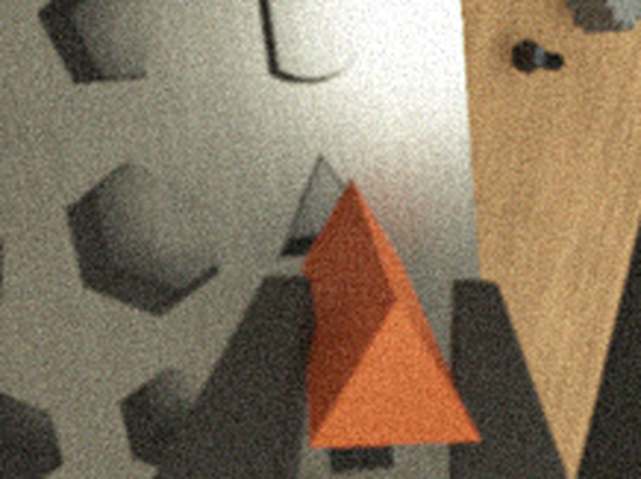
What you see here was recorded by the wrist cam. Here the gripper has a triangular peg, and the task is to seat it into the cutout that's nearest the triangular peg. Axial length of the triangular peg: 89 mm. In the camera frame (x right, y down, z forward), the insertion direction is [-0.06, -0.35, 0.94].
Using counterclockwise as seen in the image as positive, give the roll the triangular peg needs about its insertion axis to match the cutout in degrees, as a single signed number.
7

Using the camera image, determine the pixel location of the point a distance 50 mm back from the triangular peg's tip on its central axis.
[370, 305]

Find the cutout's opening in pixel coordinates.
[329, 222]

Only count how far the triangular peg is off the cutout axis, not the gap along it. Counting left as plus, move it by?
4.7 mm

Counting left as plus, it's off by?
-4.7 mm

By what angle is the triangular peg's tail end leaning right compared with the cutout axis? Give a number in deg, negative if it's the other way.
5

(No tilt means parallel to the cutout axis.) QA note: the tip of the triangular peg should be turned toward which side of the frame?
Right

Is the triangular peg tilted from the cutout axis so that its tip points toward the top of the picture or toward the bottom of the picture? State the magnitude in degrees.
0°

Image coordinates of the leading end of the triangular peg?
[351, 236]

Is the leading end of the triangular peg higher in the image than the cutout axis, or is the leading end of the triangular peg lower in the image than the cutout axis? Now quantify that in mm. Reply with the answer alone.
Lower, 2.5 mm

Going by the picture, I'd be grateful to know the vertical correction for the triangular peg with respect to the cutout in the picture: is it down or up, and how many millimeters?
Up, 2.5 mm
